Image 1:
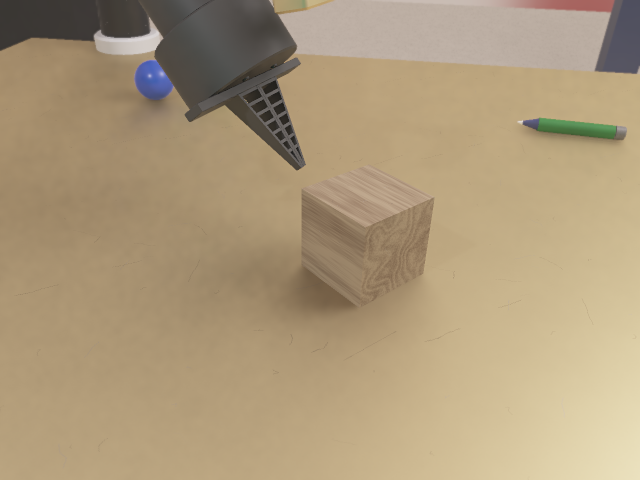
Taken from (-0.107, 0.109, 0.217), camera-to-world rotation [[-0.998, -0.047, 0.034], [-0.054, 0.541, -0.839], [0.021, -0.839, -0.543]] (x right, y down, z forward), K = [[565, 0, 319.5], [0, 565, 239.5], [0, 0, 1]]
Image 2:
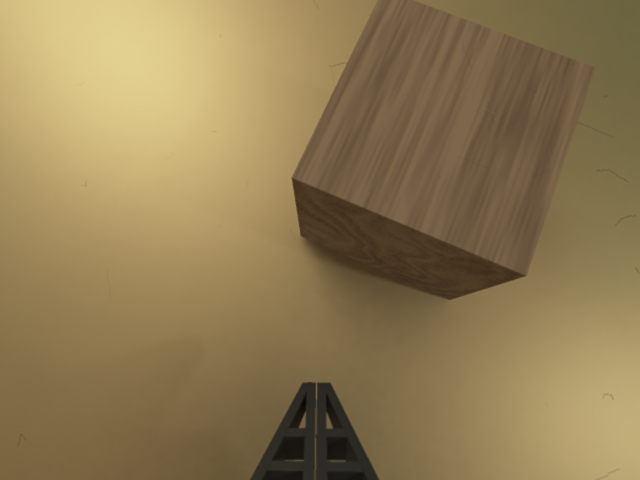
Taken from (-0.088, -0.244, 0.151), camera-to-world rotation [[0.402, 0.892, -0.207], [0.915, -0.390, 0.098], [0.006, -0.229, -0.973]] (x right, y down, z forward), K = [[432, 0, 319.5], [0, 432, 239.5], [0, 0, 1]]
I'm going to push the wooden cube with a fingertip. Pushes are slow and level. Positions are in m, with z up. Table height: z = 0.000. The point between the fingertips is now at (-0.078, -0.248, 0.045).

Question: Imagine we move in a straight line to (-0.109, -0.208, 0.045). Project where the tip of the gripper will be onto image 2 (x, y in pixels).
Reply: (411, 207)

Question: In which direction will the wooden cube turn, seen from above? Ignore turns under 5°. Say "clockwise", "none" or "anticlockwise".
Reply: none

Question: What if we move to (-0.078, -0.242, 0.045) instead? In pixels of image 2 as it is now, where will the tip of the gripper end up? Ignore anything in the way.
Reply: (341, 378)

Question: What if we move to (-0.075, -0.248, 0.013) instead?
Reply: (320, 386)
